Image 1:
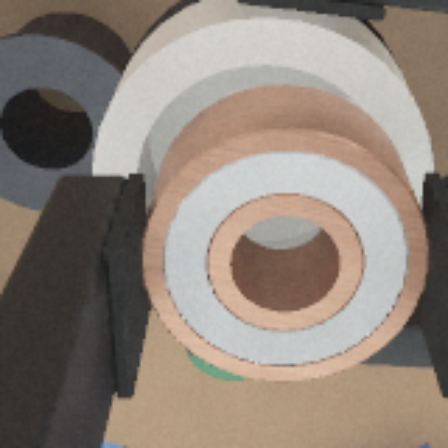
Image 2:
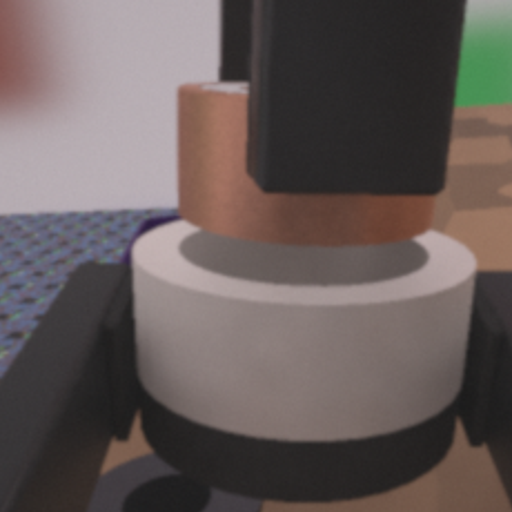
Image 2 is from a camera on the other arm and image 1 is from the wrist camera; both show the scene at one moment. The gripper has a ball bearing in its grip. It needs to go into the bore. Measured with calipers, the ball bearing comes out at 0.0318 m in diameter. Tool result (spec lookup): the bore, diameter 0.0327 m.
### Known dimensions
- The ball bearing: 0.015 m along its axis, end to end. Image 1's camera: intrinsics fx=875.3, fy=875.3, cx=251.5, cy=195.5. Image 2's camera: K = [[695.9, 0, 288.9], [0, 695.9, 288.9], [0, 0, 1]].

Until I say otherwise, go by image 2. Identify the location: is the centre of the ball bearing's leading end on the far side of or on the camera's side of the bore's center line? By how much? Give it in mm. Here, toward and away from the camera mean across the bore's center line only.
2.3 mm to the camera's side
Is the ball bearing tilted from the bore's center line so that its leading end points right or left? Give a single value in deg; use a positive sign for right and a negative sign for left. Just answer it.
-1
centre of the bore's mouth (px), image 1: (262, 186)
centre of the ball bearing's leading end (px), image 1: (281, 206)
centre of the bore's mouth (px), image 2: (303, 246)
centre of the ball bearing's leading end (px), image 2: (305, 212)
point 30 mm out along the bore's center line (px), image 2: (313, 0)
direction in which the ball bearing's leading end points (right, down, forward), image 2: [-0.05, 0.95, 0.32]
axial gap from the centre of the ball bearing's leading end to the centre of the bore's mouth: 5.1 mm
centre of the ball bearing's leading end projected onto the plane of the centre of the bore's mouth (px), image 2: (303, 251)
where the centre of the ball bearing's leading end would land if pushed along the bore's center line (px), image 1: (280, 189)
